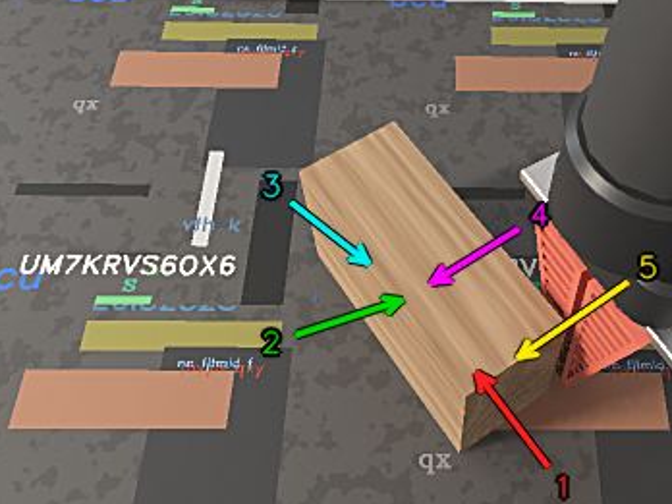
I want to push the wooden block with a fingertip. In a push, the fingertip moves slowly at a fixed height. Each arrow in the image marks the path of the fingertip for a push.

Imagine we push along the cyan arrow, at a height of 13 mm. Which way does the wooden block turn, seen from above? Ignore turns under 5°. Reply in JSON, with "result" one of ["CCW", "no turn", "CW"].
{"result": "no turn"}
